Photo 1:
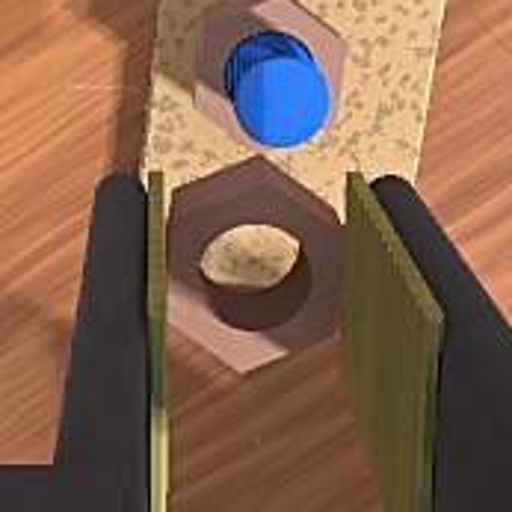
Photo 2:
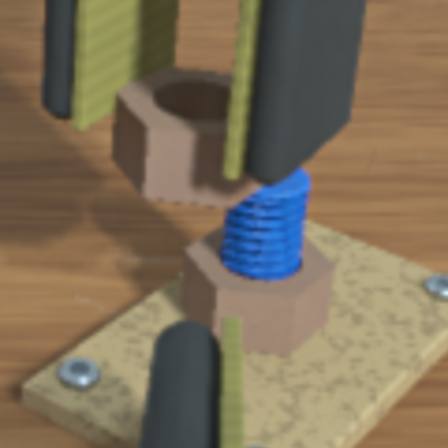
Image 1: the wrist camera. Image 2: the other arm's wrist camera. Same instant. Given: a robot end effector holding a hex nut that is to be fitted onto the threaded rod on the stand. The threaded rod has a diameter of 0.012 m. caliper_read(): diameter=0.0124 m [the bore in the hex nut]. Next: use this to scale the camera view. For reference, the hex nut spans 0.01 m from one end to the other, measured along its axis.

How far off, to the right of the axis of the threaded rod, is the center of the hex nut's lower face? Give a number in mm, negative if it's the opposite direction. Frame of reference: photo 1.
-9
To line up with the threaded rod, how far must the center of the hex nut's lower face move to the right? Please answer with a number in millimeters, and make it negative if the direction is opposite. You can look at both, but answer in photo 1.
+9
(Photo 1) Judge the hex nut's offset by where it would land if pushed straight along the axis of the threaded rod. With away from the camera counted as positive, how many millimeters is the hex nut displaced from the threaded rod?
13 mm
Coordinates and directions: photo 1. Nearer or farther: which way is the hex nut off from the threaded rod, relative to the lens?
Farther
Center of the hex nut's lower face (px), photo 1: [246, 242]
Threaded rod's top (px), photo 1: [282, 103]
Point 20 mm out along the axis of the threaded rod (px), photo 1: [305, 153]
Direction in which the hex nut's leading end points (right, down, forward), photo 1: [0.00, -0.17, 0.98]
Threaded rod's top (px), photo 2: [269, 175]
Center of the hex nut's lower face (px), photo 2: [193, 169]
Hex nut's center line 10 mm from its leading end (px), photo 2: [199, 101]
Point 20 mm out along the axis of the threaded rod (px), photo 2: [284, 45]
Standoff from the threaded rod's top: 6 mm
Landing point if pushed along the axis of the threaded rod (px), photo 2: [190, 209]
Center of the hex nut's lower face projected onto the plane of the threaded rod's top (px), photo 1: [242, 223]
